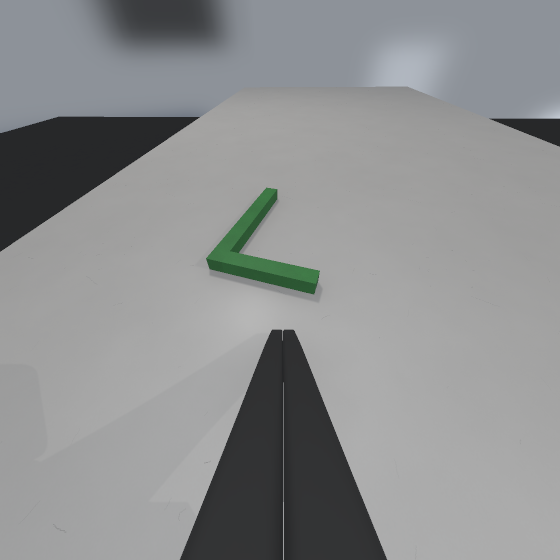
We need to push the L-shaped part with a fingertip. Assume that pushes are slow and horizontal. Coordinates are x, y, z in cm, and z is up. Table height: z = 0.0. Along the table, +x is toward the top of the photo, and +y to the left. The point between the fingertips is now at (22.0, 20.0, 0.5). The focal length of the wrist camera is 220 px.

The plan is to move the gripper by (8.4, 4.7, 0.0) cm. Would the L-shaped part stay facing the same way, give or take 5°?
No.

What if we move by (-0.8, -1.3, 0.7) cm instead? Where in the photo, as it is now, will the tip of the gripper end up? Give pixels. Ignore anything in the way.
(306, 341)

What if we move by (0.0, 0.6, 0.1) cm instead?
(273, 335)

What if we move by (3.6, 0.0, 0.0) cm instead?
(282, 291)

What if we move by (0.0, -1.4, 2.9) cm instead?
(308, 307)

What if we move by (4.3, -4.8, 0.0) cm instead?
(345, 284)
